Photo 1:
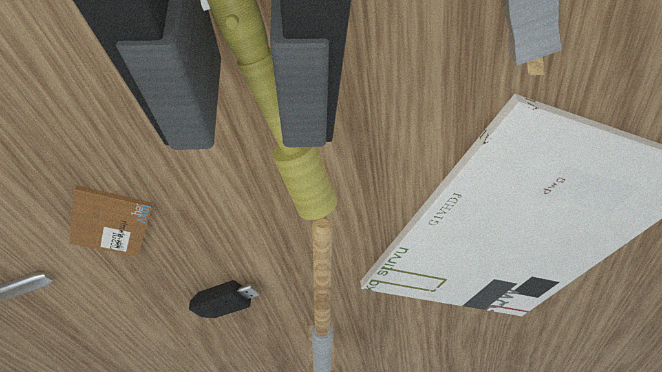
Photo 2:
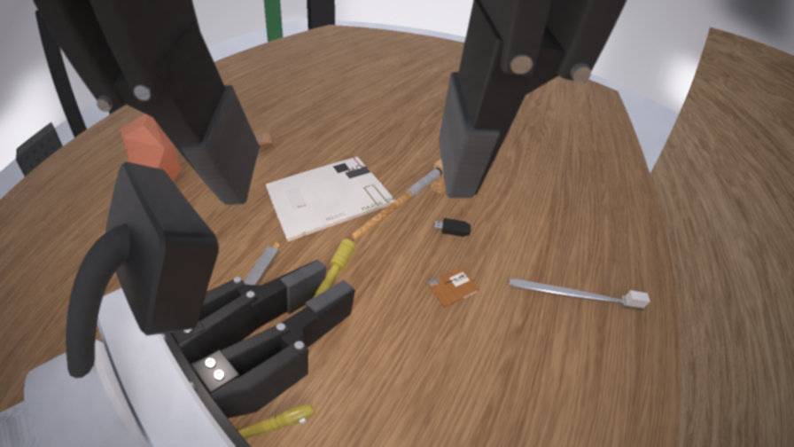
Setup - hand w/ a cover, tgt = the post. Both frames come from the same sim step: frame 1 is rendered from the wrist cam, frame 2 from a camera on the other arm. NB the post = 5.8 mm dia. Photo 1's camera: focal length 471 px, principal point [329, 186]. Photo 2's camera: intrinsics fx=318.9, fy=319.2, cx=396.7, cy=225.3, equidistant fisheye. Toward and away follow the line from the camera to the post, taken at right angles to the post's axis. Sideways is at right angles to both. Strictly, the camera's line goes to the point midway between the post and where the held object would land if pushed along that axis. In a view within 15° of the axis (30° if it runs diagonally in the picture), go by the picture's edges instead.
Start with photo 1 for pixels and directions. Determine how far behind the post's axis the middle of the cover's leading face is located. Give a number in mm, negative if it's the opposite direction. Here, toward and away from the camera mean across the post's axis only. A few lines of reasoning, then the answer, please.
Photo 1: leading end at [317, 206], post at [322, 223]
Photo 2: leading end at [349, 243], post at [354, 237]
Let g be the gap along the axis, d the offset away from photo 1's camera, and s the offset to the right in photo 1
s ≈ -1.2 mm
In photo 1 it looks 4.5 mm out along the axis: 0.61 g + 0.79 d + 0.01 s = 4.5
In photo 2 it looks 5.4 mm out along the axis: 0.89 g + 0.39 d + 0.26 s = 5.4
Solving: g = 5.9 mm, d = 1.1 mm
Final answer: 1.1
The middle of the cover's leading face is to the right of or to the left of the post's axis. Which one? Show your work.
Leading end at [317, 206], post at [322, 223]
Gap along the axis ≈ 6.0 mm
Pushed straight on, it lands at [318, 220]
Its miss has a component of 4.3 px to the left
Scale that way ≈ 3.52 px/mm
Offset = 4.3 / 3.52 = 1.2 mm
Final answer: Left
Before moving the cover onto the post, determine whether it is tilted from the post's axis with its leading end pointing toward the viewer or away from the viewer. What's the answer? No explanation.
Toward
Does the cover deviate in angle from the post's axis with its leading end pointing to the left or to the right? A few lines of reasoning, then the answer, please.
Leading end at [317, 206]
50 mm back along its center line: [245, 34]
If it were straight, that would be at [316, 43]
The difference has a component of 73.7 px to the left
At about 4.88 px/mm, that's 73.7 / 4.88 = 15.1 mm
Its tail end leans asin(15.1 / 50) = 18° that way, so its leading end points to the right
Final answer: Right
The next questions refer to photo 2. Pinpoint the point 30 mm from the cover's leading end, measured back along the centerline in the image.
[330, 278]
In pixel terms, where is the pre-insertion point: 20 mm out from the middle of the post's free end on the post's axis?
[334, 252]
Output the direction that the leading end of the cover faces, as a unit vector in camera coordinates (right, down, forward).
[0.36, -0.76, 0.53]
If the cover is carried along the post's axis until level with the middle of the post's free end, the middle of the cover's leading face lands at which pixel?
[355, 239]
